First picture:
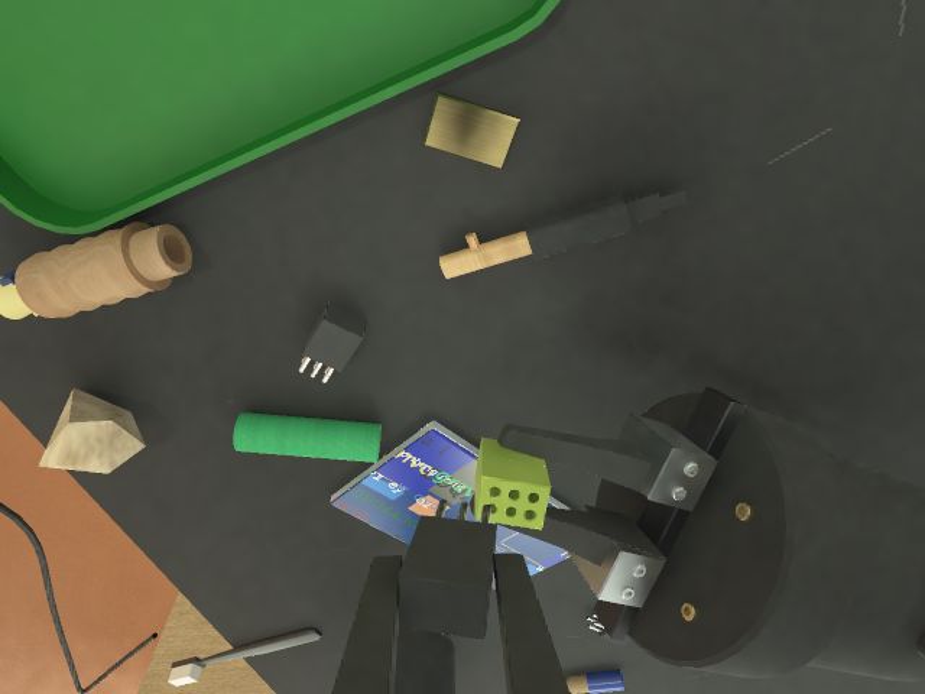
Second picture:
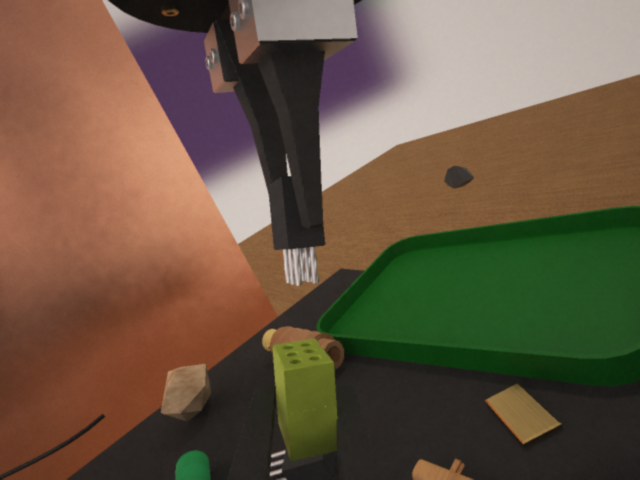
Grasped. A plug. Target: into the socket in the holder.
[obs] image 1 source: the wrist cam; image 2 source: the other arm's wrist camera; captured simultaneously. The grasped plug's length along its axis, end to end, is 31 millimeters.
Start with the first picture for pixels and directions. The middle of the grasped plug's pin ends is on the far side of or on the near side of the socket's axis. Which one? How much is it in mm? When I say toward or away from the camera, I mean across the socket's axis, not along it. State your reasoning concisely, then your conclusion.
The first picture: tip at x=464, y=515, socket at x=512, y=504
The second picture: tip at x=302, y=282, socket at x=300, y=352
Let g be the gap along the axis, d the offset away from the first picture's camera, and s the offset to the right in the first picture
s ≈ -11.9 mm
In the first picture it looks 1.5 mm out along the axis: 0.52 g + 0.85 d + 0.06 s = 1.5
In the second picture it looks 20.0 mm out along the axis: 0.93 g - 0.14 d - 0.34 s = 20.0
Solving: g = 16.1 mm, d = -7.2 mm
Final answer: near side, 7.2 mm

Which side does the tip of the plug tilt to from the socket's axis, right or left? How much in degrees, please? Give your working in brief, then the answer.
Tip at x=464, y=515
30 mm back along its center line: x=442, y=604
If it were straight, that would be at x=461, y=607
The difference has a component of 18.5 px left
At about 5.48 px/mm, that's 18.5 / 5.48 = 3.4 mm
Its rear end leans asin(3.4 / 30) = 7° that way, so its tip points right
Final answer: right, 7°

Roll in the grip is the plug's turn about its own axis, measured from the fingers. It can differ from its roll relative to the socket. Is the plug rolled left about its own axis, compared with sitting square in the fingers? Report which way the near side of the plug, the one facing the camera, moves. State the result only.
no

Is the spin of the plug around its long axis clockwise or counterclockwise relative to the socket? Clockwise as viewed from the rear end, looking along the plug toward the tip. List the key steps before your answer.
Across its tip, its midline runs from x=439, y=512 to x=489, y=518
Matched to the socket, that would run from x=440, y=510 to x=488, y=520
So it's rolled about 6° counterclockwise
Final answer: counterclockwise

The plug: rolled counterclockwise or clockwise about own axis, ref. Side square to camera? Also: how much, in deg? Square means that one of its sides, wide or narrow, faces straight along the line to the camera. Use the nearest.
counterclockwise, 10°

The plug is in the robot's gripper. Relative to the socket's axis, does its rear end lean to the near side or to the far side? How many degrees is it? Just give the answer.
near side, 1°
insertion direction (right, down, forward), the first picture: [0.04, -0.25, 0.97]
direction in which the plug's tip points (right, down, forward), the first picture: [0.15, -0.24, 0.96]
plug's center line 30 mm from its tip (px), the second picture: x=292, y=184
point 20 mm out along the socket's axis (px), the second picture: x=295, y=279
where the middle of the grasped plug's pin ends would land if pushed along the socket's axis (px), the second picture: x=305, y=334
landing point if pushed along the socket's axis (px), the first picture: x=465, y=481

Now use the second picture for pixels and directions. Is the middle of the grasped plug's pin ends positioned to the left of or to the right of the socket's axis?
right

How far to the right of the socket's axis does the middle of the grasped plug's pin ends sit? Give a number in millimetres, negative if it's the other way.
+1.7
